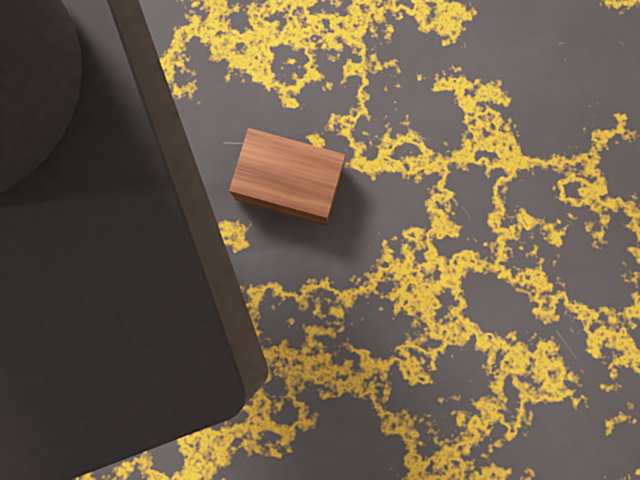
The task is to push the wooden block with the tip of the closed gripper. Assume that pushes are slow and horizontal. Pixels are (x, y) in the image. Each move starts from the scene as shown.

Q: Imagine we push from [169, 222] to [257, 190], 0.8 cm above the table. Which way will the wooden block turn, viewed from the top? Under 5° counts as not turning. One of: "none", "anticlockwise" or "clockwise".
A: none

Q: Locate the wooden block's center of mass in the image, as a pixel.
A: [288, 178]

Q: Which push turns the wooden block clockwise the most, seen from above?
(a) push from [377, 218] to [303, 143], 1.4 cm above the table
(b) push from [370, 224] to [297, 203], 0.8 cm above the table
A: (b)
